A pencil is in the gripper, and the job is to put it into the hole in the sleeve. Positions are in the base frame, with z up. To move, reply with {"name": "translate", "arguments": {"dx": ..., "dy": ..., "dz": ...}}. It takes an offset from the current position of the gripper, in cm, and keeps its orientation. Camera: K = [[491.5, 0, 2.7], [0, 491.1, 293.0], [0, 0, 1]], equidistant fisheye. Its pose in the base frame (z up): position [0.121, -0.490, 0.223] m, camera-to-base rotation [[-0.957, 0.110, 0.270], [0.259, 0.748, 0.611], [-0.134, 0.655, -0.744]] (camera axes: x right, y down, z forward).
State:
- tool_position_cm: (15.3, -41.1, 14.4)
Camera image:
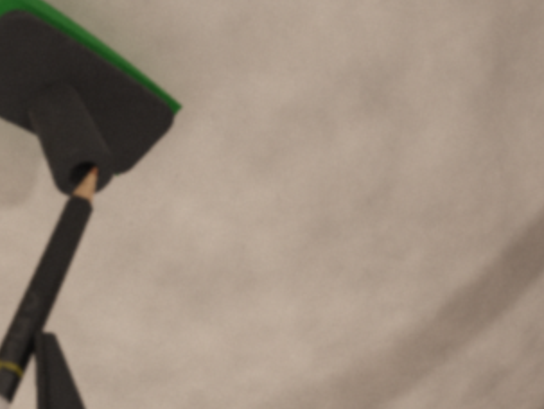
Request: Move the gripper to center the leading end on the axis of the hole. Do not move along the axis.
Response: {"name": "translate", "arguments": {"dx": 0.2, "dy": 1.0, "dz": -0.2}}
